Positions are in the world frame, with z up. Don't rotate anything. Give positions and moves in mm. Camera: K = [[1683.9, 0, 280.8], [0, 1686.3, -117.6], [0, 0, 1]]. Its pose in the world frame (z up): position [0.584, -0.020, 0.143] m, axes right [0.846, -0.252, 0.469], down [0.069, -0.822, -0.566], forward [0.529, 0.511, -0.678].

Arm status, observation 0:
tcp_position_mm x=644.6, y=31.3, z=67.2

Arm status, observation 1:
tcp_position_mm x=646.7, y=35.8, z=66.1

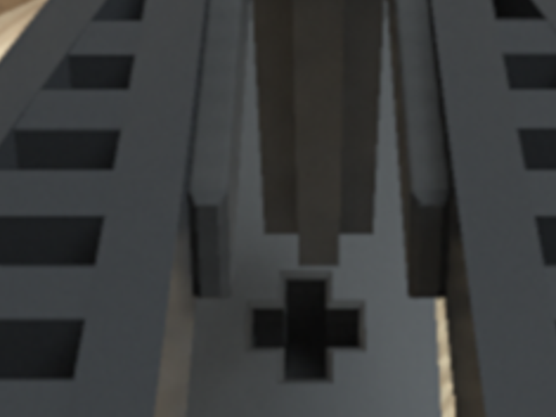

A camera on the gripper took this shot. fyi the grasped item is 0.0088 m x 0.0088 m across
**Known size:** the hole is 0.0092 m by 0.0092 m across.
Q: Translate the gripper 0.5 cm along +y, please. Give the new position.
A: x=646.7, y=40.8, z=66.1

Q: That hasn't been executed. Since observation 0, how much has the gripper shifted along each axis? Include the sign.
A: x=2.1, y=4.5, z=-1.1

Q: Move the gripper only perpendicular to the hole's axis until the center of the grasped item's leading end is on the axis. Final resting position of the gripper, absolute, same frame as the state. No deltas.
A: x=644.5, y=32.1, z=65.5
